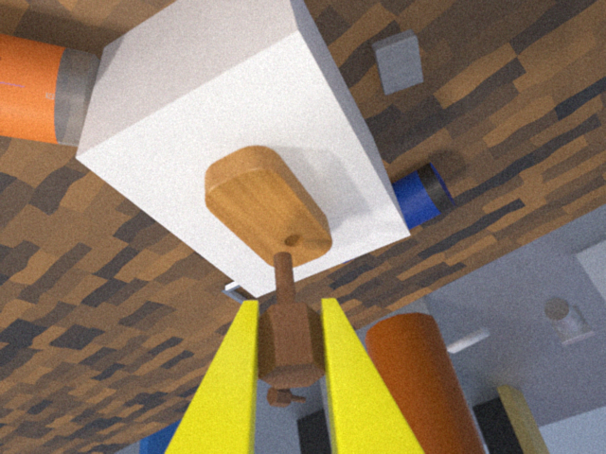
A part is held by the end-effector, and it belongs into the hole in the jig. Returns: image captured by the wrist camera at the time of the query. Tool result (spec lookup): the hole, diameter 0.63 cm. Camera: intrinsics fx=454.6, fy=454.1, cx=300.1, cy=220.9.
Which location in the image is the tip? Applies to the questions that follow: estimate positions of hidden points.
[282, 257]
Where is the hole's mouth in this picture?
[294, 240]
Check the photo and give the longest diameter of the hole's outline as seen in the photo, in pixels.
20 px
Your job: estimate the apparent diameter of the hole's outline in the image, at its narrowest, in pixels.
12 px
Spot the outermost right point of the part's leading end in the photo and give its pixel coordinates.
[291, 255]
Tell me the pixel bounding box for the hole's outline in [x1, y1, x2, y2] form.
[284, 234, 304, 246]
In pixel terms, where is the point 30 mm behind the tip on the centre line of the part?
[291, 347]
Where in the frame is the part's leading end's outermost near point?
[281, 251]
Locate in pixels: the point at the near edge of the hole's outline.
[293, 234]
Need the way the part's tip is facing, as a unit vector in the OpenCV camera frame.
[-0.10, -0.75, 0.65]
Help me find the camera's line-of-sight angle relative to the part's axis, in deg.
53.4°
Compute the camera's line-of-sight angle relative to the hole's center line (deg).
52.6°
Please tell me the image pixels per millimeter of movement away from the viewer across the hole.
1.9
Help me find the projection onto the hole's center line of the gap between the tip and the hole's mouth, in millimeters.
5.4 mm
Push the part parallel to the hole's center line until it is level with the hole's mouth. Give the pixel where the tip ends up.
[280, 243]
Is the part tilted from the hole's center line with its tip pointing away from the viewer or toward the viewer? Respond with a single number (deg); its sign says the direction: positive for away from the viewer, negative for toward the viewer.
1.0
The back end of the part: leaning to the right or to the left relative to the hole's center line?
left
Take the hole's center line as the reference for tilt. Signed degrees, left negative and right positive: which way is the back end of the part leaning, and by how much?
-2.3°
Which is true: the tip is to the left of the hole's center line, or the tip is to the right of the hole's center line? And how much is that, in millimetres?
left, 4.5 mm
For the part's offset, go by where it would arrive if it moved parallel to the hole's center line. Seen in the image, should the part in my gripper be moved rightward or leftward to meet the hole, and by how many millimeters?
Rightward, 4.5 mm
